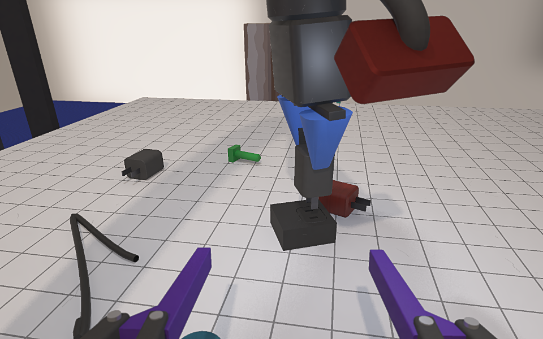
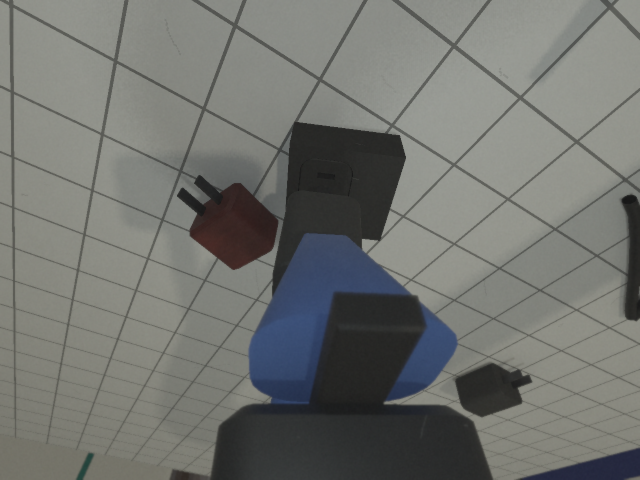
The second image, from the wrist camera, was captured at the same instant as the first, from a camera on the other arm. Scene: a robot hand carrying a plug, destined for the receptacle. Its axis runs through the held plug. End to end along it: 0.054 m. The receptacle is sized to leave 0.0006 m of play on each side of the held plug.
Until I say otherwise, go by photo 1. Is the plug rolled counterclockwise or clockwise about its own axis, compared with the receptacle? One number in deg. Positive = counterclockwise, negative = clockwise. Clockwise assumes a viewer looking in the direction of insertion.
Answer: 0.0

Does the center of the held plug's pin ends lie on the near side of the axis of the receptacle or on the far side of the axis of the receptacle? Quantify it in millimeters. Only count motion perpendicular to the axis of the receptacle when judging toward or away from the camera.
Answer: far side, 0.4 mm

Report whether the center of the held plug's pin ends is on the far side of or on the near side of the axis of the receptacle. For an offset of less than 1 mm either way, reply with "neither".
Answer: neither
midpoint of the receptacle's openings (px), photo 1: (311,214)
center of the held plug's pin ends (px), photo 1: (311,205)
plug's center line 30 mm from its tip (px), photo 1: (313,175)
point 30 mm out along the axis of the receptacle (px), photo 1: (312,184)
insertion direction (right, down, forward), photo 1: [0.01, 0.92, 0.40]
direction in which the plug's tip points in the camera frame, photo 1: [-0.01, 0.92, 0.39]
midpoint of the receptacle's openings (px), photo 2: (324,188)
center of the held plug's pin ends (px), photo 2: (322,200)
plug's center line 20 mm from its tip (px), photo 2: (320,230)
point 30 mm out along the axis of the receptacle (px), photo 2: (321,232)
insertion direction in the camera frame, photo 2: [0.04, -0.67, 0.74]
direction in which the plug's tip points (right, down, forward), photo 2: [0.05, -0.67, 0.74]
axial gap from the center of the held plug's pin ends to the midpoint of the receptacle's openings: 8.5 mm
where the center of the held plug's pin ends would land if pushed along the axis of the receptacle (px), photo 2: (323,188)
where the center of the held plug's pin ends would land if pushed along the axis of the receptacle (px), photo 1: (311,213)
